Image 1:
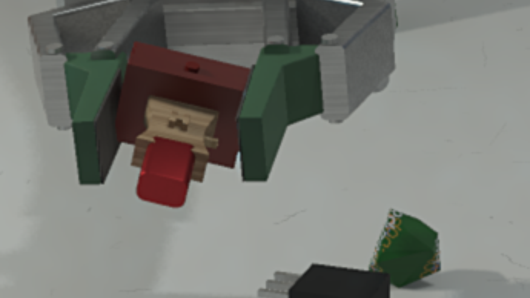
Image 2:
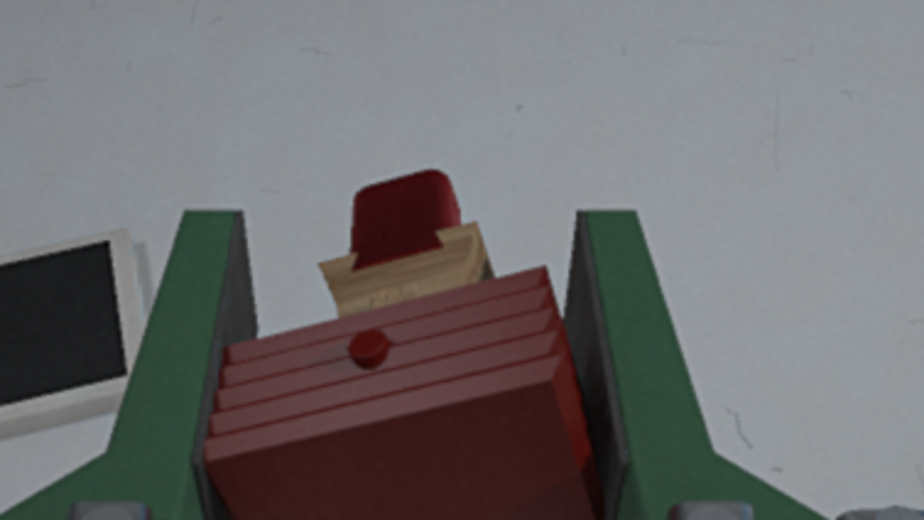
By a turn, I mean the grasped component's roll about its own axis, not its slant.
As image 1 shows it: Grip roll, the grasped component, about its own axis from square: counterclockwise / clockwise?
clockwise
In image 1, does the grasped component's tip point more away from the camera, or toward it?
toward
